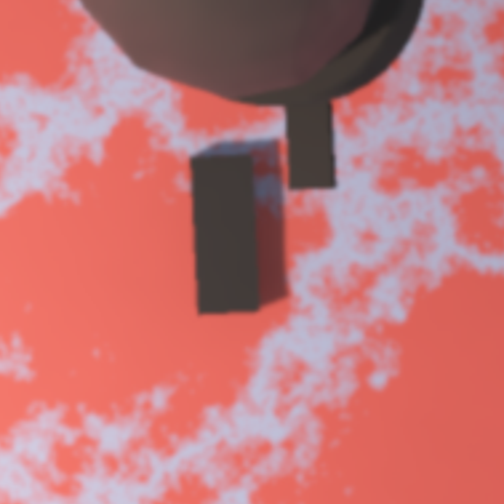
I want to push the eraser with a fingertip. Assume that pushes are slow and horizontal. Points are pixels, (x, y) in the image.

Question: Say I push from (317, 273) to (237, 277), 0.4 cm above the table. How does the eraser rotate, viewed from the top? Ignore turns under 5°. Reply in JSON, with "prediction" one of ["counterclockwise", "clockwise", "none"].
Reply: {"prediction": "clockwise"}
